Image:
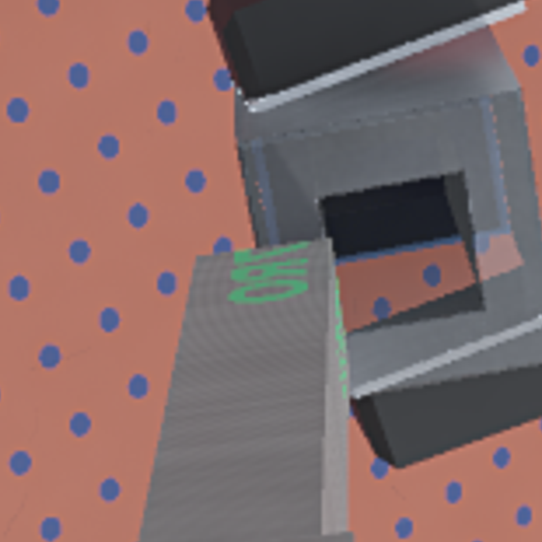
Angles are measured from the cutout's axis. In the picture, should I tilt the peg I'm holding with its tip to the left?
Yes
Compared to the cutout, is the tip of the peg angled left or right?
Right.
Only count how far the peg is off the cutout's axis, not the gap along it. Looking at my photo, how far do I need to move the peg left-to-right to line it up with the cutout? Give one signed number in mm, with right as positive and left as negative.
+9.9 mm
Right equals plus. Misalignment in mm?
-9.9 mm
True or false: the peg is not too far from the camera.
False
